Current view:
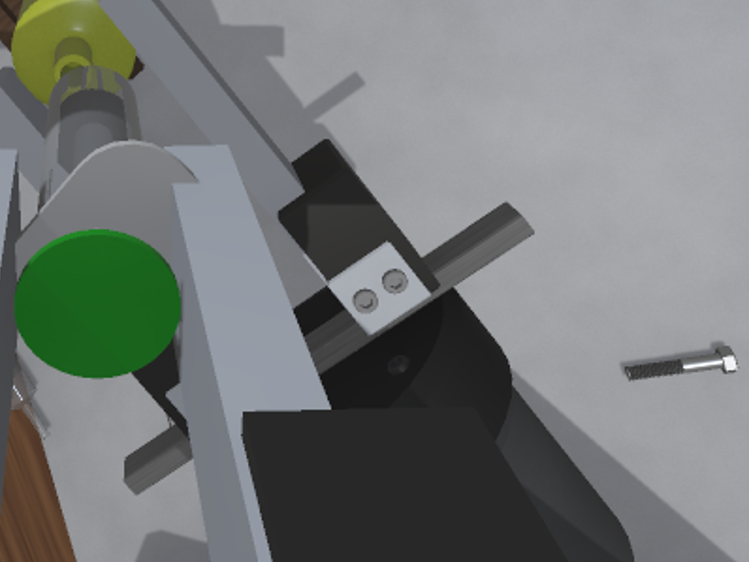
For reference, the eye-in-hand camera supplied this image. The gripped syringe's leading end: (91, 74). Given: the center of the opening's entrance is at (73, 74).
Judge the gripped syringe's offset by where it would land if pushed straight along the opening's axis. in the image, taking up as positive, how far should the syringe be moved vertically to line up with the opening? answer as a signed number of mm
-1 mm
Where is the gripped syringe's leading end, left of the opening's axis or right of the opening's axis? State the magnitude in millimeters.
right, 4 mm
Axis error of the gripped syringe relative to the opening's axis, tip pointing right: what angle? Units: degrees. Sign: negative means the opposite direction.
0.5
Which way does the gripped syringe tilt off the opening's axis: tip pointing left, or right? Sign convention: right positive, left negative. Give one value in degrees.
0.5
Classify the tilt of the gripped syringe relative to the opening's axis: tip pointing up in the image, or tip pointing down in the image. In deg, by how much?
up, 3.4°
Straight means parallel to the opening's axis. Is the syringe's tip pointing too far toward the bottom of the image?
No
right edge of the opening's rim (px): (86, 74)
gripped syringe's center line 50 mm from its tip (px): (94, 166)
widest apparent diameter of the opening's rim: 26 px
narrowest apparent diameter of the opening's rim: 25 px
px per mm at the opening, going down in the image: 4.4
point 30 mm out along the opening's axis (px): (72, 114)
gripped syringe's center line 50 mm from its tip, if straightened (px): (96, 149)
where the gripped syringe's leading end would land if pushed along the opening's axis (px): (91, 70)
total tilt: 3.4°
